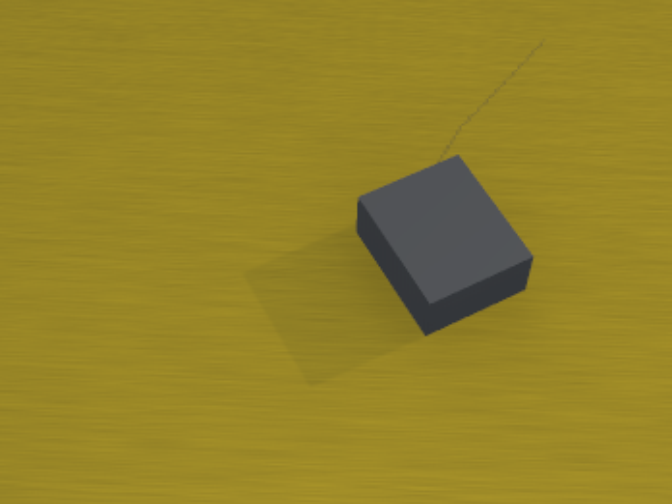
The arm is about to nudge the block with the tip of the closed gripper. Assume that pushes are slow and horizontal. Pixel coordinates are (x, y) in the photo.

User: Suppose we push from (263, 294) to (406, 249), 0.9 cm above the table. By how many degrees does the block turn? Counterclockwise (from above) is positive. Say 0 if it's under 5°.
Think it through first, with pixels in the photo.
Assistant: In the photo, it goes mostly right.
The center of mass is at (442, 243). Projected to the push's height, it's at (443, 237).
The push's line passes through the center of mass.
Pushing right, through the center of mass, slides it with almost no turn.
Answer: 0
